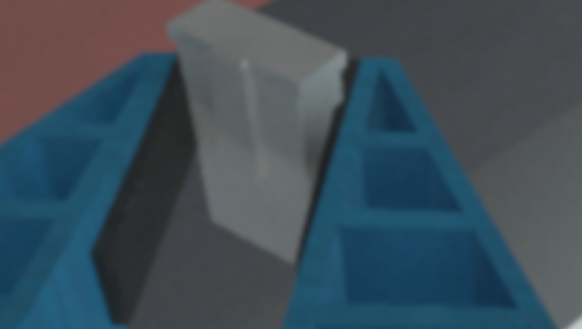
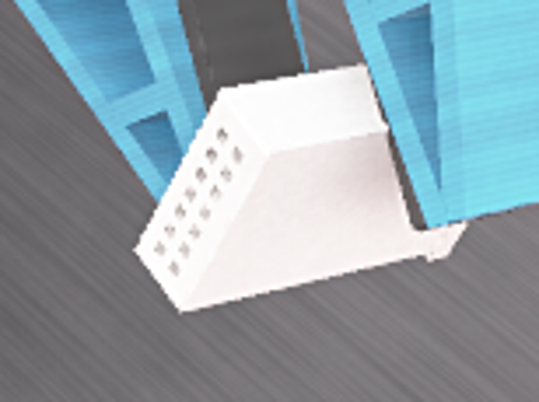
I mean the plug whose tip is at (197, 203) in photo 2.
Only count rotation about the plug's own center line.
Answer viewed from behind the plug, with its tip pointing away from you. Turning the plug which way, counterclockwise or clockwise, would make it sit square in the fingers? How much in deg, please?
Counterclockwise, 32 degrees
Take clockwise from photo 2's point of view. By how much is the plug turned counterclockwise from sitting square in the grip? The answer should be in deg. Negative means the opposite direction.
+32
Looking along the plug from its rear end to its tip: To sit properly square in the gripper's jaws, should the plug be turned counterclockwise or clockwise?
Counterclockwise
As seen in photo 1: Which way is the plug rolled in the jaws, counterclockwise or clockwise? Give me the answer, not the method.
Clockwise
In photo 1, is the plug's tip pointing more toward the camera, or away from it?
Away
